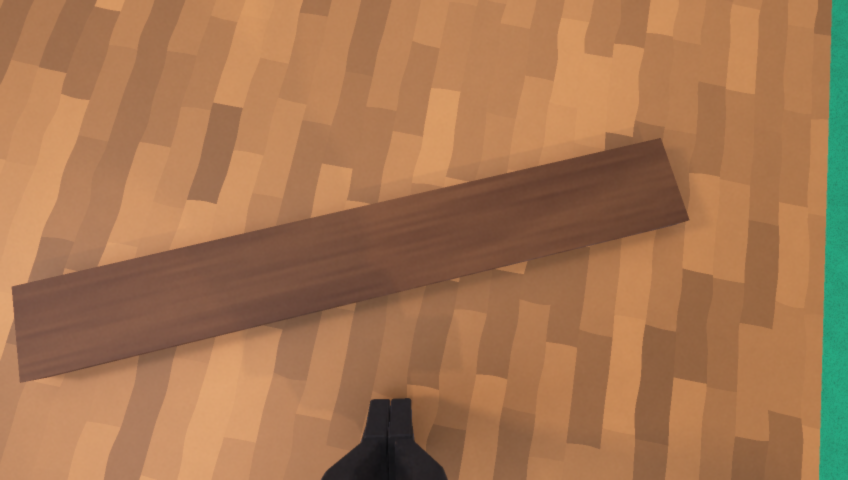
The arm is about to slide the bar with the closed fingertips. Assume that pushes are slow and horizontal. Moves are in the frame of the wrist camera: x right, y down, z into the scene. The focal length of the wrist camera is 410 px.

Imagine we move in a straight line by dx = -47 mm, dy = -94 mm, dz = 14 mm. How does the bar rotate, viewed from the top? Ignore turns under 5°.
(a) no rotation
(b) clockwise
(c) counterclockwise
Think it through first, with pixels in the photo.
The push goes from [391, 426] to [285, 195].
In the photo, it goes mostly up.
The center of mass is at [363, 254].
The push's line passes left of the center of mass.
Pushing up, left of the center of mass, turns it clockwise.
Answer: b
